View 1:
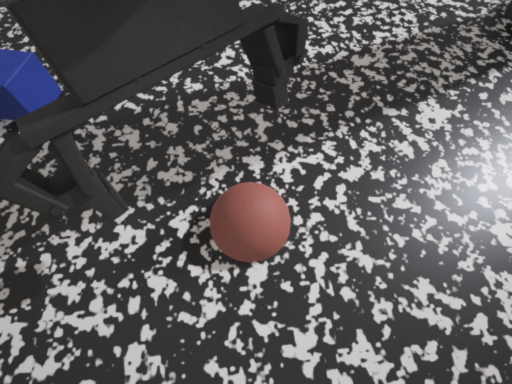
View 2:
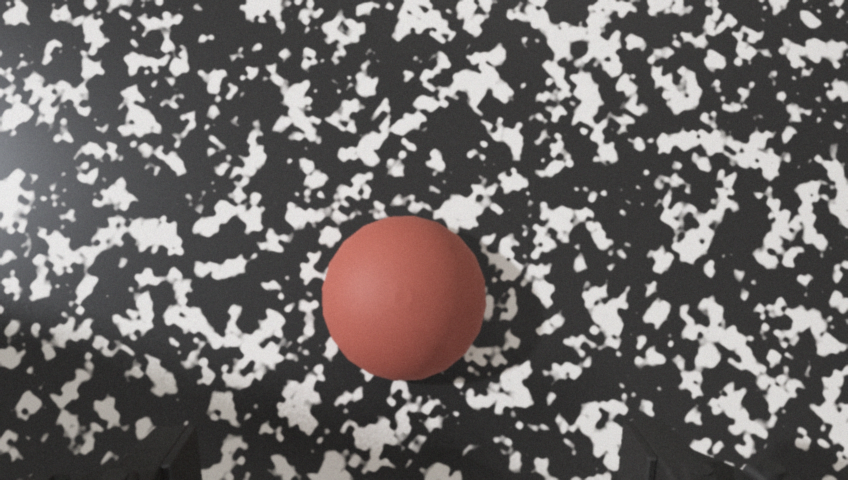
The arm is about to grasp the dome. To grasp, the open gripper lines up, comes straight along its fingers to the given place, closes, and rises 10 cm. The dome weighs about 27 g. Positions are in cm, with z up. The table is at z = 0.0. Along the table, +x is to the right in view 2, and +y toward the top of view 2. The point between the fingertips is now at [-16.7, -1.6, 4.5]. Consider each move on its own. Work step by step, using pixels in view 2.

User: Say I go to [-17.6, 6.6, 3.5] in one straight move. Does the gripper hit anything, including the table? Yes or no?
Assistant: Path of the gripper's tip: [411, 459] to [380, 154]
Height above the table: 4.5 cm to 3.5 cm
Nothing is in the way.
Answer: No

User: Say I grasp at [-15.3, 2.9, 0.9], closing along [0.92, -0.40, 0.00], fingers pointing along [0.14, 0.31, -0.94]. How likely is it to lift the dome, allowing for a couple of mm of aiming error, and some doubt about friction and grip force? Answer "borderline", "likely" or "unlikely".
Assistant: Open fingertips: [309, 222] and [603, 351]
Their height above the table: 0.9 cm
Way in: clear.
The fingers overlap it by 2.3 cm from their tips.
Width at the pads: 5.3 cm
Once gripped, the pads press on it about 15° from head-on.
Weight: about 27 g
Center of mass: [404, 297]
The pads can hold that.
Answer: likely
